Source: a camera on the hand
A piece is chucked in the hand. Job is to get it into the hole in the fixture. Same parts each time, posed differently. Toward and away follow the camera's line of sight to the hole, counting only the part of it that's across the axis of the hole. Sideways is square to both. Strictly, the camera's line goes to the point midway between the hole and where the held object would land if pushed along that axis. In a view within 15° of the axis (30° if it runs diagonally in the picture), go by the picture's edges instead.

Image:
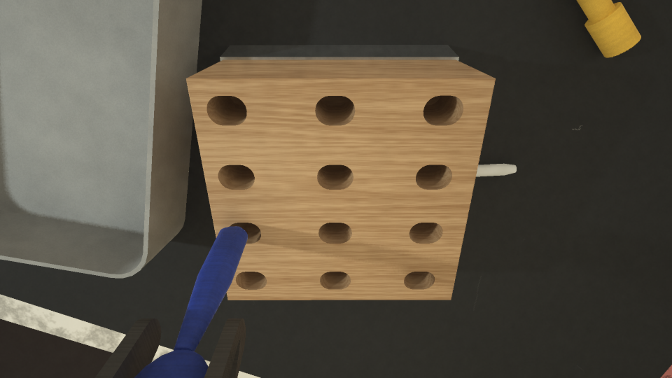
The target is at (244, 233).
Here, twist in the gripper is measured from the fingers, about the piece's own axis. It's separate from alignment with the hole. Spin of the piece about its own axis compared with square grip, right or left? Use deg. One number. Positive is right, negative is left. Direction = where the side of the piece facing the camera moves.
0
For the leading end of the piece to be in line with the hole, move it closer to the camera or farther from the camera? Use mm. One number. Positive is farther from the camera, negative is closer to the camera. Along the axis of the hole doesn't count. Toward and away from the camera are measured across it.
+0.4
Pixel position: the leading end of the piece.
(235, 231)
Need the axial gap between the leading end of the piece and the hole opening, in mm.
1.6 mm

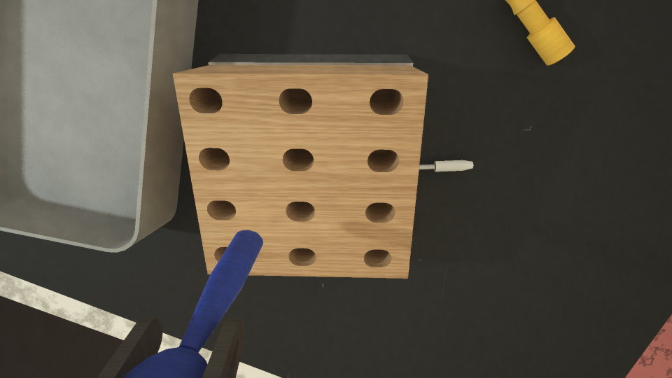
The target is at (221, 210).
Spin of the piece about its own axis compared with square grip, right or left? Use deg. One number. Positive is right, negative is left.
+15
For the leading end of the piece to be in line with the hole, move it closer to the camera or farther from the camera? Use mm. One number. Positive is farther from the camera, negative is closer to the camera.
+14.5
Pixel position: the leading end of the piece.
(251, 235)
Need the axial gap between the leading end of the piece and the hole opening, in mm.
29.7 mm

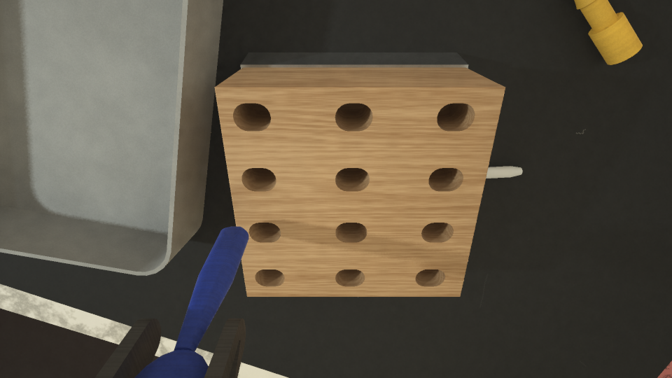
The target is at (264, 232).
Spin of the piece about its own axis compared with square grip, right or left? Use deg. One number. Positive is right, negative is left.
0
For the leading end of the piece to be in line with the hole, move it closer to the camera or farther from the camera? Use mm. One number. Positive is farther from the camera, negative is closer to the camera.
+2.3
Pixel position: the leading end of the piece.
(236, 231)
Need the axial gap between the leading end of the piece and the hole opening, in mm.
9.6 mm

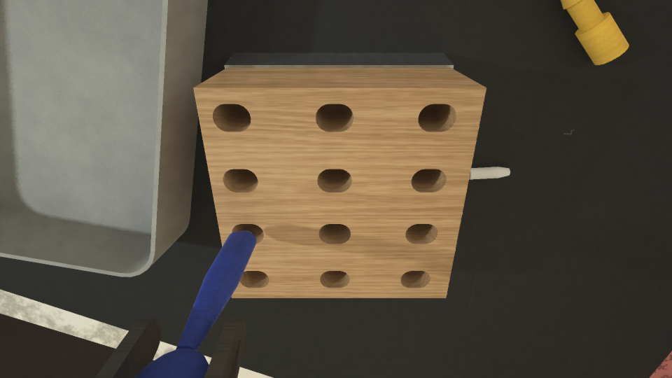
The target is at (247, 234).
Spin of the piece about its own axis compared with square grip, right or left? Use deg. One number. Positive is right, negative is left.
-4
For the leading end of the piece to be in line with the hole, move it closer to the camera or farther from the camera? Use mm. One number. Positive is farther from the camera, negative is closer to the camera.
+4.6
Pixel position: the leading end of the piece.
(244, 235)
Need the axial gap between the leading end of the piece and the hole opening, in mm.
8.4 mm

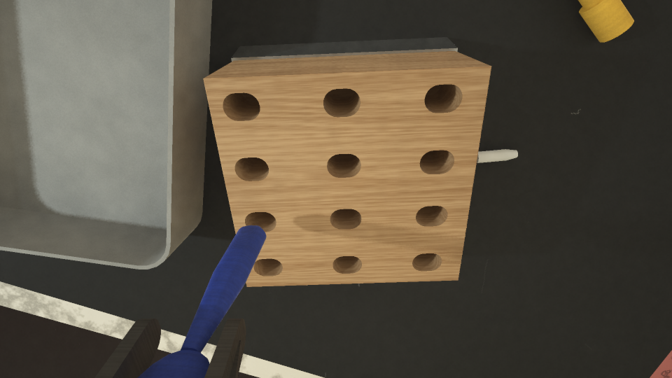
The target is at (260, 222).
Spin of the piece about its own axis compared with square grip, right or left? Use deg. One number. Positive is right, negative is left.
-2
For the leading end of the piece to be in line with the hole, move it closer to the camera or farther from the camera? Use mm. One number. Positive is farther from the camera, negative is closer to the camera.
+4.5
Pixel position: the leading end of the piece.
(254, 230)
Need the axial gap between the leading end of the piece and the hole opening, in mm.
14.7 mm

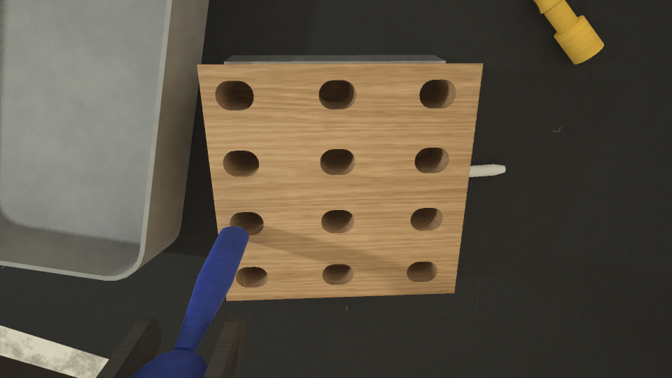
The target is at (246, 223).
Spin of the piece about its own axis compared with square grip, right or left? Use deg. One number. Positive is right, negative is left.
+7
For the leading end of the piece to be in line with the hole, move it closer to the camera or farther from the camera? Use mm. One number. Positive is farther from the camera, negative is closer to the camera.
-4.7
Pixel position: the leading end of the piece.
(236, 231)
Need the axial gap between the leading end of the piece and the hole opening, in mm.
2.7 mm

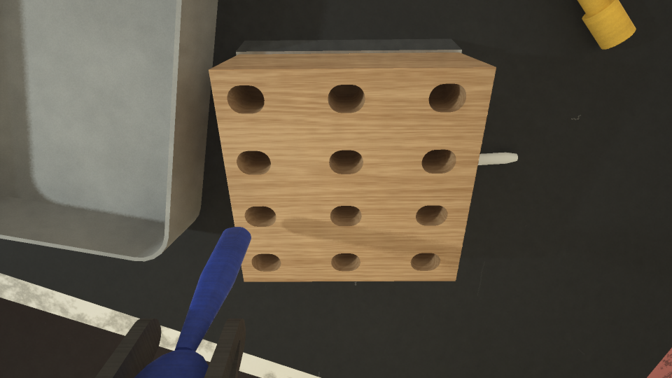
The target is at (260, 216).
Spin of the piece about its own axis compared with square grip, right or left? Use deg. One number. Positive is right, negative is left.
0
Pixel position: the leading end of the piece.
(238, 232)
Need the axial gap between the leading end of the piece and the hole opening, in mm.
15.3 mm
